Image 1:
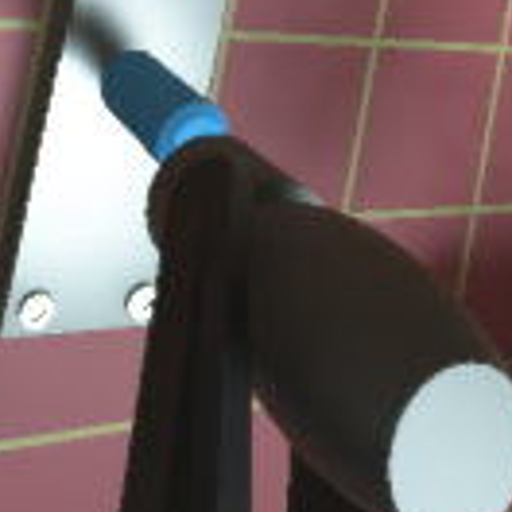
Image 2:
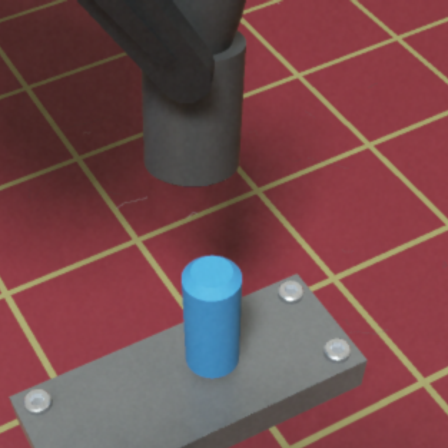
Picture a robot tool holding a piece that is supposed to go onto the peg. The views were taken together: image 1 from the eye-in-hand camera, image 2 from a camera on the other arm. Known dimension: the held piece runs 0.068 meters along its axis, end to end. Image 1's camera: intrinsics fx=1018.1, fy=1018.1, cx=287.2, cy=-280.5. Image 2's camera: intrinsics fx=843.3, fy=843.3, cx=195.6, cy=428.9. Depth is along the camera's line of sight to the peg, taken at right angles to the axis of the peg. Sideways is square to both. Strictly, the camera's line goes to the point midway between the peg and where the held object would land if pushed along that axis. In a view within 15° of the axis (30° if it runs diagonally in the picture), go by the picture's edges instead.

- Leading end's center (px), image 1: (207, 200)
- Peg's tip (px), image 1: (198, 145)
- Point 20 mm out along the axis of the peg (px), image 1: (254, 198)
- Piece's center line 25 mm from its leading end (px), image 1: (271, 264)
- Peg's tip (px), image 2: (211, 271)
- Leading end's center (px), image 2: (191, 162)
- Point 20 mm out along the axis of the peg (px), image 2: (211, 201)
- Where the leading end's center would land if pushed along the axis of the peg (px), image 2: (194, 242)
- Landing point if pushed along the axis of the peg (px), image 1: (148, 140)
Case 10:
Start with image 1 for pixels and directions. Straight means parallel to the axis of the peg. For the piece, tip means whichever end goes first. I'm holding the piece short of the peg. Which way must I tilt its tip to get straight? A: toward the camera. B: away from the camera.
A
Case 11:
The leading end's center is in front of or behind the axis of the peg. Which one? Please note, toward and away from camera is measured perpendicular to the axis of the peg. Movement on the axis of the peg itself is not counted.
In front
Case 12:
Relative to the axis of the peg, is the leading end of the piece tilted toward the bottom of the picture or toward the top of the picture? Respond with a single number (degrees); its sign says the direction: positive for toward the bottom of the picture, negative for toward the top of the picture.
1
